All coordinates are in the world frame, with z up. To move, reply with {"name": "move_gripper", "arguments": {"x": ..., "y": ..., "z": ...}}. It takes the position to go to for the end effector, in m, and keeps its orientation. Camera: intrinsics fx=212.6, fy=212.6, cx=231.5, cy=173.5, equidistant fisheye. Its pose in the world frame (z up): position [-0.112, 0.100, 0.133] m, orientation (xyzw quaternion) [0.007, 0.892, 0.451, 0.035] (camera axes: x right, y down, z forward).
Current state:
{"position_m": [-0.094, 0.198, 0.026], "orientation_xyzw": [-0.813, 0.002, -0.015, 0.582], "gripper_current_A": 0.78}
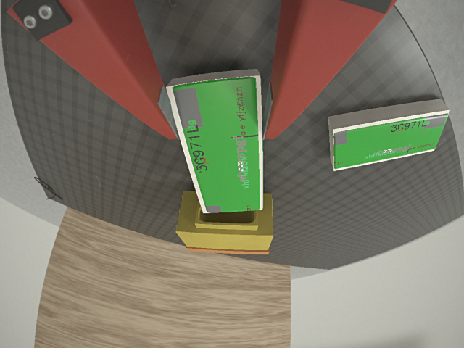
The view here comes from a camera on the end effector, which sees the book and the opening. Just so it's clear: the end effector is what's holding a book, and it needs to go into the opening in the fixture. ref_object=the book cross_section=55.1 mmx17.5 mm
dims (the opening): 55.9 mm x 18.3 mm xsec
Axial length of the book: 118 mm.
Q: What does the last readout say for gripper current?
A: 0.78 A

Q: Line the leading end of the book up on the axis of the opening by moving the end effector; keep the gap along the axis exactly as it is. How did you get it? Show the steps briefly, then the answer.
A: Now at [-0.094, 0.198, 0.026]
Move by [0.007, 0.000, 0.000]
x: -0.094 + 0.007 = -0.087
y: 0.198 + 0.000 = 0.198
z: 0.026 + 0.000 = 0.026
Answer: {"name": "move_gripper", "arguments": {"x": -0.087, "y": 0.198, "z": 0.026}}
